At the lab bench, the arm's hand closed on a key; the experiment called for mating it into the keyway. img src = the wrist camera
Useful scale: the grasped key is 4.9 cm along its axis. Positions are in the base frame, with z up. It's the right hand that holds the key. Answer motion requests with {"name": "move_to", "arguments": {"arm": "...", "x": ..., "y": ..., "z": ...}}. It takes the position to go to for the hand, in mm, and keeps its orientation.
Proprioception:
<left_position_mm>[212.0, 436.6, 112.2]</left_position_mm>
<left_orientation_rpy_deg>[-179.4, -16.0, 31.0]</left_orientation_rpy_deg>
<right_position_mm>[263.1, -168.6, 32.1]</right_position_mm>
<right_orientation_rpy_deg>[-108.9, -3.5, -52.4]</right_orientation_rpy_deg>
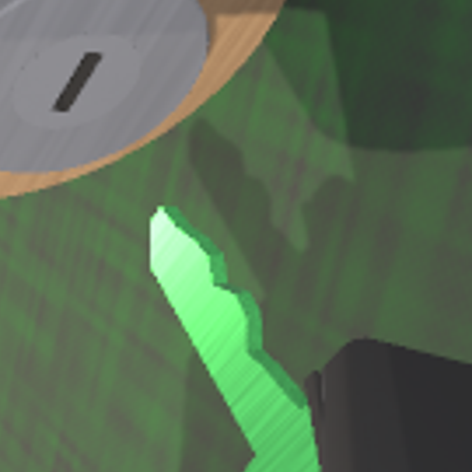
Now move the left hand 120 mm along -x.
{"name": "move_to", "arguments": {"arm": "left", "x": 92.0, "y": 436.6, "z": 112.2}}
